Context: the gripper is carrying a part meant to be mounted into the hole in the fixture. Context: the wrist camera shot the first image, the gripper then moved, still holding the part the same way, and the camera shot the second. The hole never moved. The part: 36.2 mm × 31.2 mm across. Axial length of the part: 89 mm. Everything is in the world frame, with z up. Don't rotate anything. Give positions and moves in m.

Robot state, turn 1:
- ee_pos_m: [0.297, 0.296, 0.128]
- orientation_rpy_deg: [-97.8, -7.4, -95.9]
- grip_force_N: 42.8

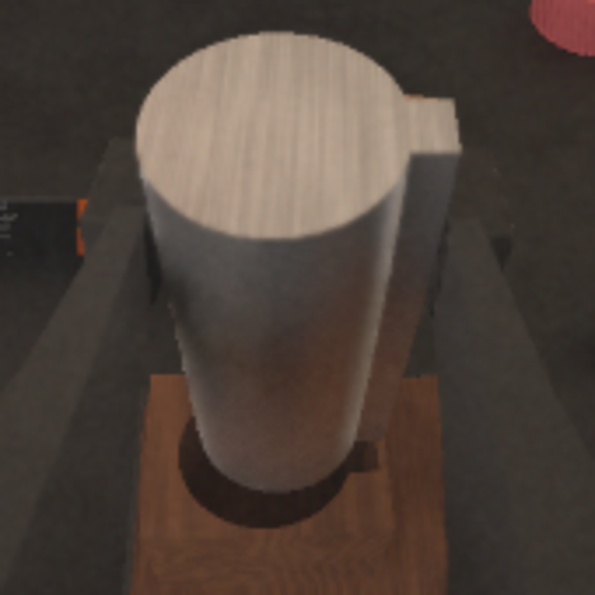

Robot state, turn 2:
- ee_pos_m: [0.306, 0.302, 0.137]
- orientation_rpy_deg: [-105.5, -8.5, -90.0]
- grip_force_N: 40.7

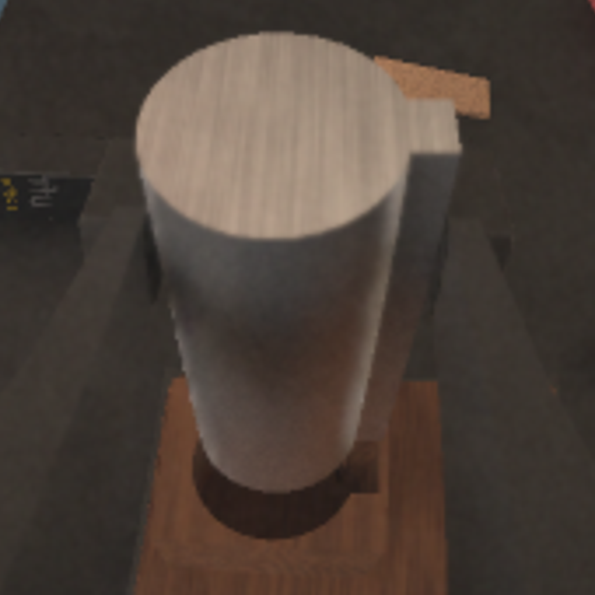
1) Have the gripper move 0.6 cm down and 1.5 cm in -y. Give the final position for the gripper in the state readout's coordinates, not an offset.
[0.306, 0.287, 0.131]

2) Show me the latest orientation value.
[-105.5, -8.5, -90.0]
